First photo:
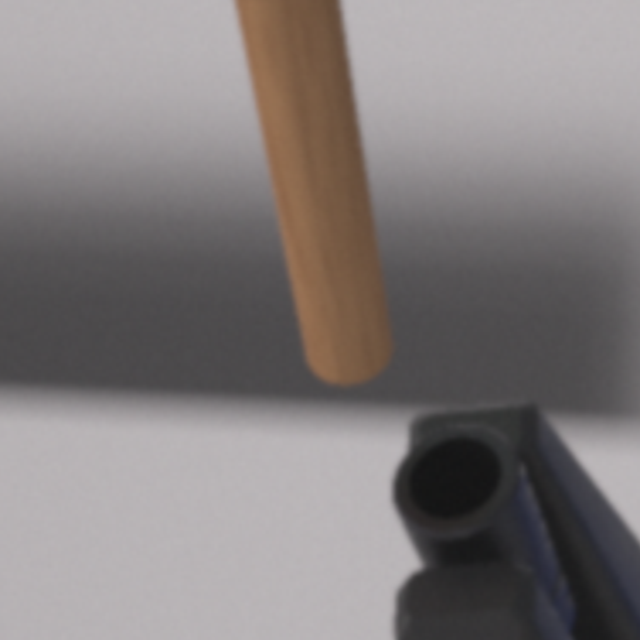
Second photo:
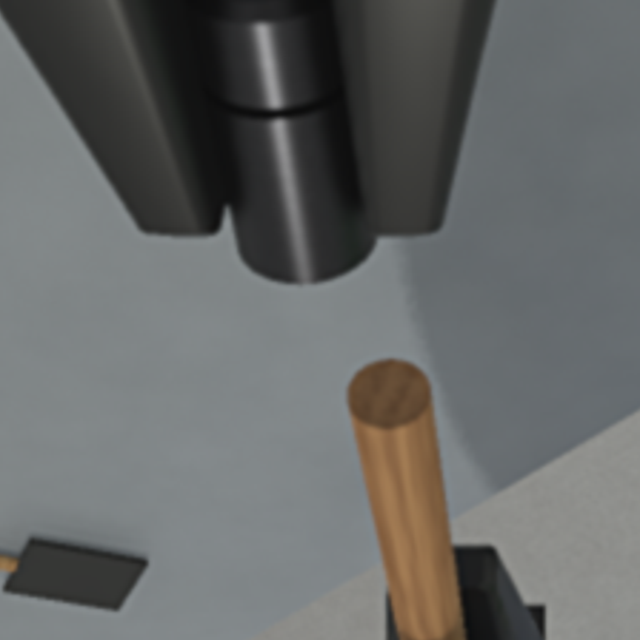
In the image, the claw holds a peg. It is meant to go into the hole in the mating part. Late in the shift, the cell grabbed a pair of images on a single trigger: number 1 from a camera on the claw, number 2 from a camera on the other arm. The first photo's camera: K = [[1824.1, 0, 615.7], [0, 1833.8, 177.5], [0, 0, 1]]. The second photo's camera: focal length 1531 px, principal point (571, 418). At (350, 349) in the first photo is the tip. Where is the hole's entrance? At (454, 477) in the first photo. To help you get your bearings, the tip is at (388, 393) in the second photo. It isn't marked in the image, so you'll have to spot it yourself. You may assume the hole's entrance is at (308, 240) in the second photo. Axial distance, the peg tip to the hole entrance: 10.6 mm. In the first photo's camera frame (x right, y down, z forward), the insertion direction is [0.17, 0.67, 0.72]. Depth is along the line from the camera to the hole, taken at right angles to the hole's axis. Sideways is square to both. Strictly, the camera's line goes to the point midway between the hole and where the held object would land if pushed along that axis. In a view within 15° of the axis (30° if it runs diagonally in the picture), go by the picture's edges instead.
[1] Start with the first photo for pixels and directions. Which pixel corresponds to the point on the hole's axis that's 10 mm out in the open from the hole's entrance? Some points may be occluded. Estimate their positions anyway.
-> (424, 405)
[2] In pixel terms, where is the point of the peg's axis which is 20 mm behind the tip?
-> (319, 177)
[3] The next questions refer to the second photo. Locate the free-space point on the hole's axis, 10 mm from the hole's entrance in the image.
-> (324, 333)
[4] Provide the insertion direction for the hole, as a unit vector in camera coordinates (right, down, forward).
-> [0.00, -0.67, -0.74]
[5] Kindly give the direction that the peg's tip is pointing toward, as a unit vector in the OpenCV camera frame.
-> [0.00, -0.54, -0.84]
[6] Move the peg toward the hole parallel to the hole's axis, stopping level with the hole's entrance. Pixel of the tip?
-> (376, 296)
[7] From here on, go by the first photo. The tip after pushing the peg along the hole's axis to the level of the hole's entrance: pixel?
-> (385, 426)
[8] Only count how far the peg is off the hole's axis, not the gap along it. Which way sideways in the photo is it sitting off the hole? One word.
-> left
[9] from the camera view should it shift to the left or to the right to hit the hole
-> to the right
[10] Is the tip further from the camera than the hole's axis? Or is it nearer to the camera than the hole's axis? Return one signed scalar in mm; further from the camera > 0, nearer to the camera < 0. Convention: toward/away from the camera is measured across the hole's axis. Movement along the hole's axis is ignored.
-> 7.7
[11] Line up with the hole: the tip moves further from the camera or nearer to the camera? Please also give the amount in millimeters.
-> 7.7 mm nearer
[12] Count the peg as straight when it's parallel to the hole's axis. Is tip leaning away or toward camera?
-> away
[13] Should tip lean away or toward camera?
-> toward
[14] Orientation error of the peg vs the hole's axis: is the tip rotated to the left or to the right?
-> left
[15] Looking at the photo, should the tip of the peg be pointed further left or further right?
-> It should be pointed further right.
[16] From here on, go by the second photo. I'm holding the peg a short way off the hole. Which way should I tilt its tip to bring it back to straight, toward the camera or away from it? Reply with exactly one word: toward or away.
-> away
